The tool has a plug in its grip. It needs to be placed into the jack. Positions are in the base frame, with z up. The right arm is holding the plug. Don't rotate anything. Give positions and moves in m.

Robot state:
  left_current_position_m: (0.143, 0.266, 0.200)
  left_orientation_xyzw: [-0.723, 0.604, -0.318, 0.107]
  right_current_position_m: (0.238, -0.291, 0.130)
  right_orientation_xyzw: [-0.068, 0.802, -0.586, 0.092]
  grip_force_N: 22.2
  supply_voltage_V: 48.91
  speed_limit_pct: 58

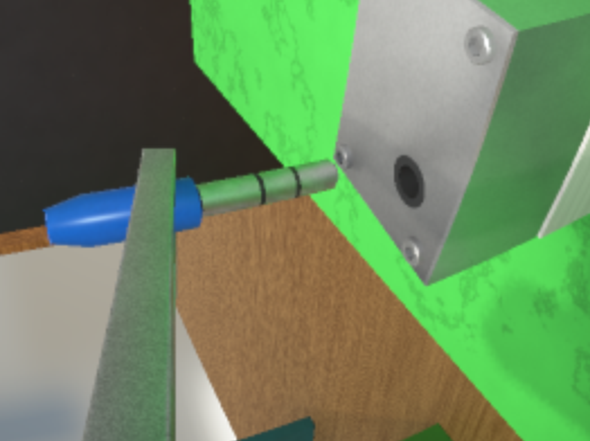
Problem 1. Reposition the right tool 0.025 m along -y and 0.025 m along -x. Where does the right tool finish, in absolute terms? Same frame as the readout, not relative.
(0.213, -0.316, 0.130)
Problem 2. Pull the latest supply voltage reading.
48.91 V
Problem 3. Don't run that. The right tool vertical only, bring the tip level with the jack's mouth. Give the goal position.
(0.238, -0.291, 0.121)
